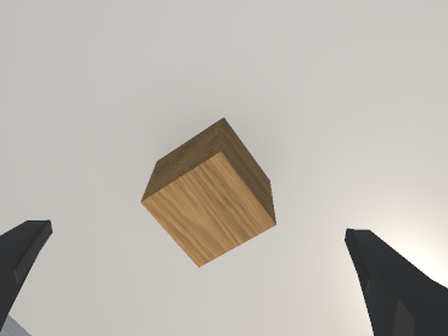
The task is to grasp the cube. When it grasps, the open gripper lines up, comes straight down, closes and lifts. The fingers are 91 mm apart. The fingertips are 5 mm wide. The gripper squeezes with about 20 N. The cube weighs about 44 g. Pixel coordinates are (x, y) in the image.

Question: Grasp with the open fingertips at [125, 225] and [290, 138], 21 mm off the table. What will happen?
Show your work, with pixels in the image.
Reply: Way in: clear.
The fingers overlap it by 21 mm from their tips.
Width at the pads: 41 mm
Once gripped, the pads press on it head-on.
Weight: about 44 g
Center of mass: [211, 190], 5 mm horizontally from the middle of where it's gripped
The pads can hold that.
Answer: It's held firmly, and lifts cleanly.
